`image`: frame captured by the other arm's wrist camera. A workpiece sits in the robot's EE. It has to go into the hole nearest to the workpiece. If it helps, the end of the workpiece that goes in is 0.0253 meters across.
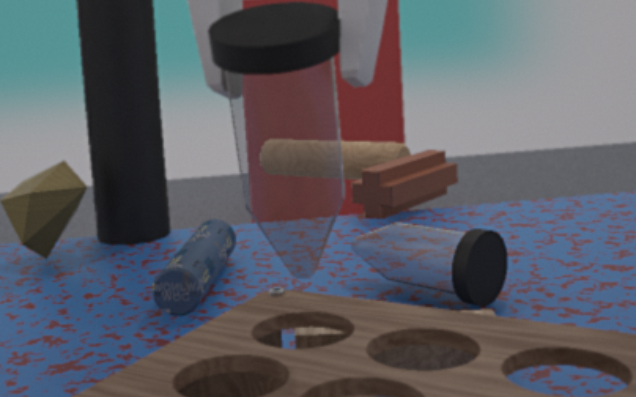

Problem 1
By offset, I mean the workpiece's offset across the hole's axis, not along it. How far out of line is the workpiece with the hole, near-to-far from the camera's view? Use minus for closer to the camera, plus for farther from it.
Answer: -7.7 mm
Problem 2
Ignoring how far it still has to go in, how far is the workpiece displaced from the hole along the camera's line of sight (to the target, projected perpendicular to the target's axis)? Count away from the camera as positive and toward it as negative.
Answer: -7.7 mm
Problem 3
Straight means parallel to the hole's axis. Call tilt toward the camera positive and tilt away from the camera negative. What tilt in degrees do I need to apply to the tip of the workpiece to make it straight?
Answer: +17.7°
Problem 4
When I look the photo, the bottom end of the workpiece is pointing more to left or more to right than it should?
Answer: right
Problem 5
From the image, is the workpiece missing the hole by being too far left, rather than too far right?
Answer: No
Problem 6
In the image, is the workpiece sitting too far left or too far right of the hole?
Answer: Right
